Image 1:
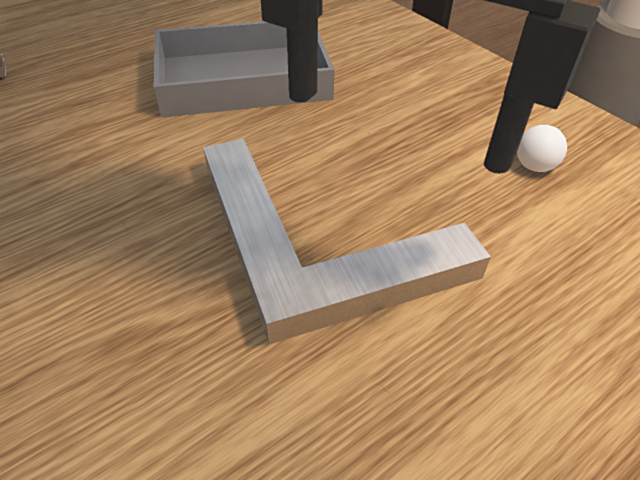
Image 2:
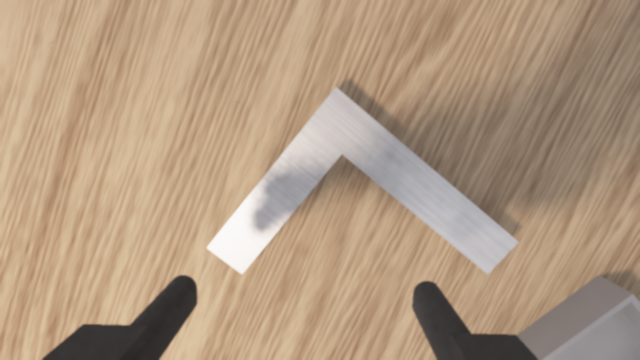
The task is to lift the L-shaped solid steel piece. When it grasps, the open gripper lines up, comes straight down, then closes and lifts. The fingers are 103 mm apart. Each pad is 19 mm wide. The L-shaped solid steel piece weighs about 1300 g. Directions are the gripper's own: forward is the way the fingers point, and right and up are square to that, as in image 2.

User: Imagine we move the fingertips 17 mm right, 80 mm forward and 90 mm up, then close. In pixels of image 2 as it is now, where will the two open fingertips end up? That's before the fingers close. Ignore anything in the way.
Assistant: [262, 109] and [415, 113]

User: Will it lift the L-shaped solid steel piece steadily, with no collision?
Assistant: No.

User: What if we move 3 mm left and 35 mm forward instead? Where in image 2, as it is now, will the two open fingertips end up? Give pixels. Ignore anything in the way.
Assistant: [215, 263] and [391, 267]
